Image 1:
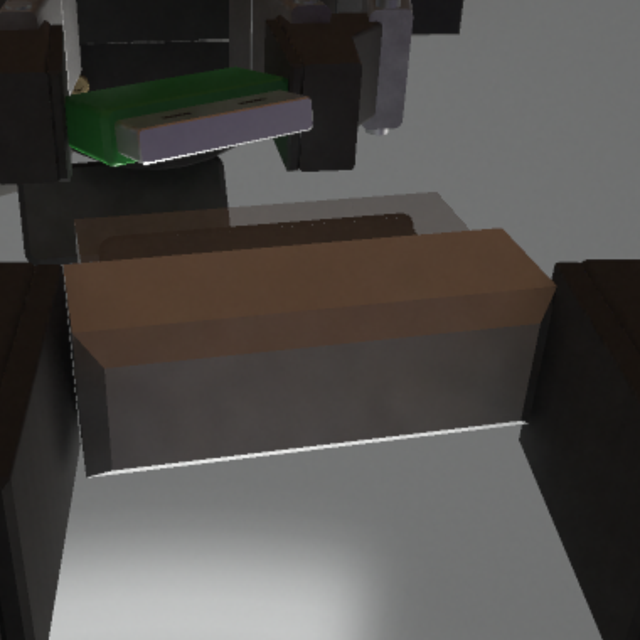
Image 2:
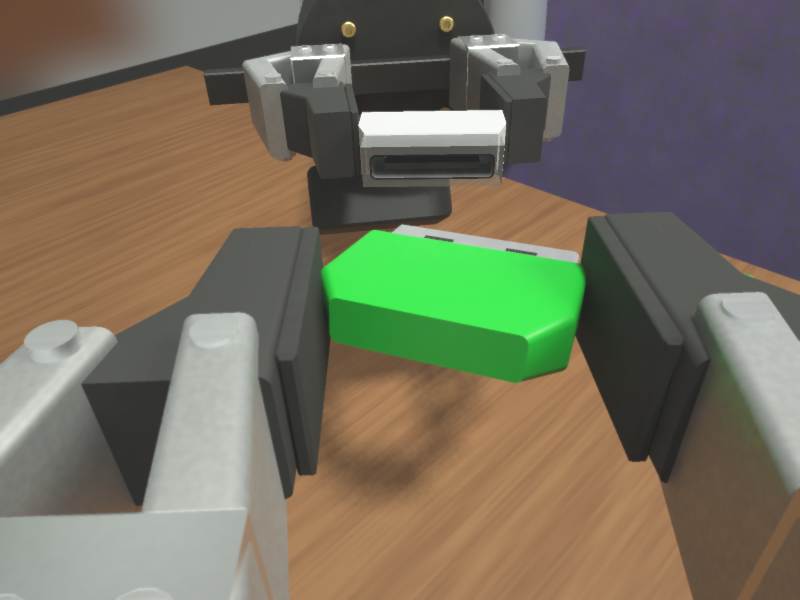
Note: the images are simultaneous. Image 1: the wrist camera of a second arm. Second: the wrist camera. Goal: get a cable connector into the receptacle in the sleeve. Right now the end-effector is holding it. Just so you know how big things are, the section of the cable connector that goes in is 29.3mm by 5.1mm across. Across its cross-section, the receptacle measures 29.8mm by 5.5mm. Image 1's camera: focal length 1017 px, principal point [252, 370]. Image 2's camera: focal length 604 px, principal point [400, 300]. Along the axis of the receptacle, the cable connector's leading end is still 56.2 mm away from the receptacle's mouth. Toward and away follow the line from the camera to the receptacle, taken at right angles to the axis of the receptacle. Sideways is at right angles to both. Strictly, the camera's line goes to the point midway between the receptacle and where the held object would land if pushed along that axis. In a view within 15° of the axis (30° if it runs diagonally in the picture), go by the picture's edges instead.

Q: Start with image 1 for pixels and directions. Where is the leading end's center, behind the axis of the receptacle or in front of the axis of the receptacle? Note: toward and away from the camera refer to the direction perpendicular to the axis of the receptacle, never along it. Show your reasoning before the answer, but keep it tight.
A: Leading end at [229, 129], receptacle at [260, 254]
Gap along the axis ≈ 56.2 mm
Pushed straight in, it lands at [335, 324]
Its miss has a component of 96.6 px away from the viewer
Scale that way ≈ 8.48 px/mm
Offset = 96.6 / 8.48 = 11.4 mm
Answer: behind

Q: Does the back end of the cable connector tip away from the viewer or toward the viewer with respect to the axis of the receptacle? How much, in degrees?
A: 1° away

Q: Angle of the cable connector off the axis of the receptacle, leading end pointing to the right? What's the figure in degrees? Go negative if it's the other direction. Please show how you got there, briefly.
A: Leading end at [229, 129]
30 mm back along its center line: [144, 102]
If it were straight, that would be at [196, 67]
The difference has a component of 61.8 px to the left
At about 5.87 px/mm, that's 61.8 / 5.87 = 10.5 mm
Its back end leans asin(10.5 / 30) = 20° that way, so its leading end points to the right
Answer: 20

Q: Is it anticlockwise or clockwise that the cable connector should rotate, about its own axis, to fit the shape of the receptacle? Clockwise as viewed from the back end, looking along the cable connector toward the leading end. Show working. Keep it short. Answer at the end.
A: Across its leading end, its midline runs from [228, 112] to [231, 147]
Matched to the receptacle, that would run from [228, 112] to [230, 147]
So it's rolled about 2° clockwise
Answer: anticlockwise

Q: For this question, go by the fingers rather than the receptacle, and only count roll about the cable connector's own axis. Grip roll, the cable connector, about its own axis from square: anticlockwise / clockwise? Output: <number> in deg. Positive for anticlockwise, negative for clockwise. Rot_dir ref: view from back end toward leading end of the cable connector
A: -4
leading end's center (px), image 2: [483, 252]
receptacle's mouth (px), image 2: [431, 166]
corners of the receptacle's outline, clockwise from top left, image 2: [371, 156], [493, 155], [492, 176], [372, 178]
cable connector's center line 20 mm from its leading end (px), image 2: [448, 302]
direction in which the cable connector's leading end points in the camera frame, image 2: [0.35, -0.40, 0.84]
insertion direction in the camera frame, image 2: [0.04, -0.57, 0.82]
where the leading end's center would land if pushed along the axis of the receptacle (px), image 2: [466, 131]

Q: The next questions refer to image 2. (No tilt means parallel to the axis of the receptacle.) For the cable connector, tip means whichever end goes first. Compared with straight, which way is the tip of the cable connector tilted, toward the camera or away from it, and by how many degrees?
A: Away from the camera, 11°
